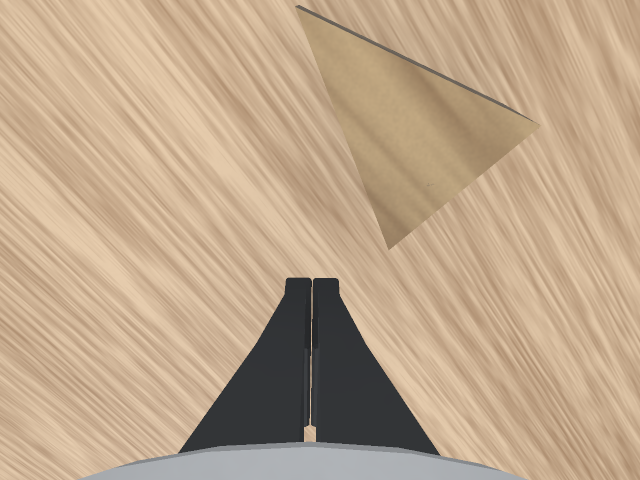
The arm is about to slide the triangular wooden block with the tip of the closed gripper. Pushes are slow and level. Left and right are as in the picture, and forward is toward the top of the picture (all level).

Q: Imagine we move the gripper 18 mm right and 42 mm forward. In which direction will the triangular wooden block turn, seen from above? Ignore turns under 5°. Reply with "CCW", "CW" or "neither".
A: CCW

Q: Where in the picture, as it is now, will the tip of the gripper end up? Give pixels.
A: (416, 113)
